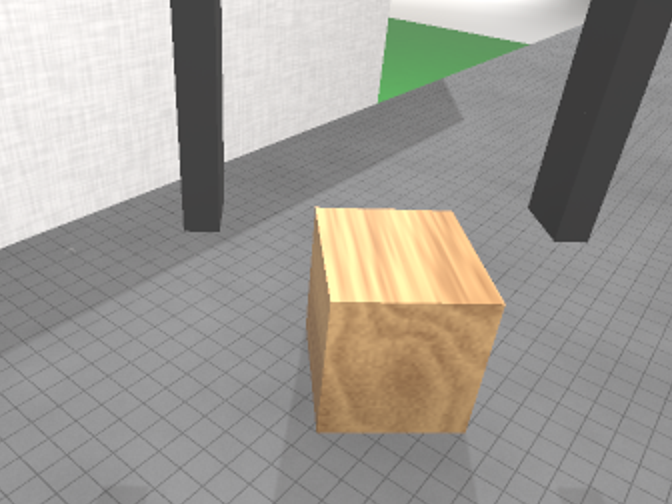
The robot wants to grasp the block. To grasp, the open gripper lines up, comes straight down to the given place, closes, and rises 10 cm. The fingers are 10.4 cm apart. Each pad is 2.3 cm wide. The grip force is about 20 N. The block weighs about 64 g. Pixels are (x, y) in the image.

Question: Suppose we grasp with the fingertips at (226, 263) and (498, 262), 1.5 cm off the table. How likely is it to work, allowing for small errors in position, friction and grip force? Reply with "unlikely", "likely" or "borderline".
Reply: unlikely
